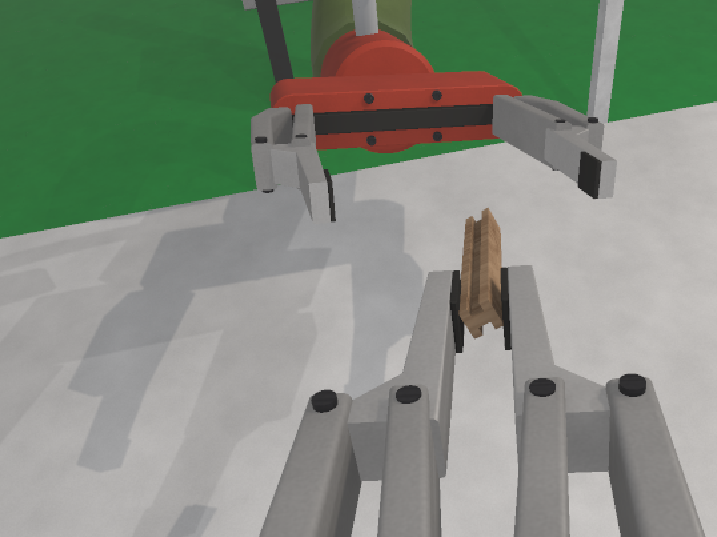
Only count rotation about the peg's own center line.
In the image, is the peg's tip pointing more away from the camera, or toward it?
Away
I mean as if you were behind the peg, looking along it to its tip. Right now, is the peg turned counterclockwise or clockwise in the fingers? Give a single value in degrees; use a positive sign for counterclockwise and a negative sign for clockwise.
24
